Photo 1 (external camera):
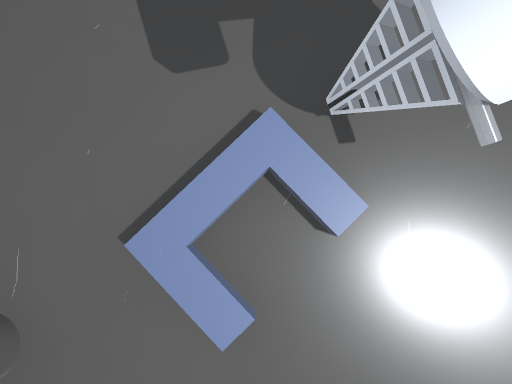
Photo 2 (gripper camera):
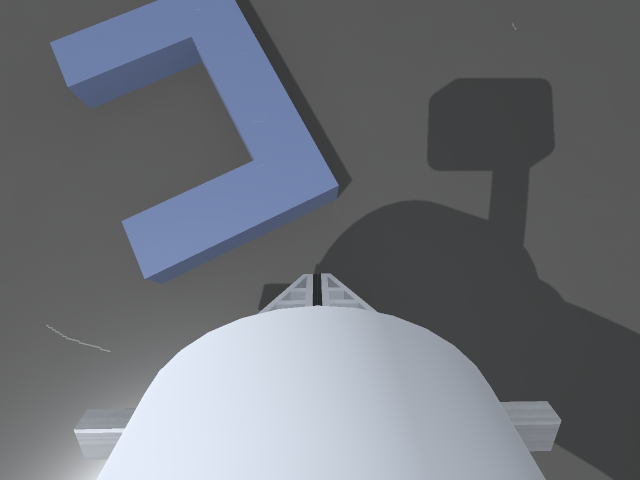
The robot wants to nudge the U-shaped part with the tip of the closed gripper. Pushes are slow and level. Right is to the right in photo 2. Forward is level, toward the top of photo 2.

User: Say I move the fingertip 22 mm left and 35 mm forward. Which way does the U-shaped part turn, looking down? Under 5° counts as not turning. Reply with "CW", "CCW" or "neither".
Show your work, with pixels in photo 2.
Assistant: The push goes from [317, 278] to [263, 196].
In photo 2, it goes mostly up.
The center of mass is at [210, 113].
The push's line passes through the center of mass.
Pushing up, through the center of mass, slides it with almost no turn.
Answer: neither
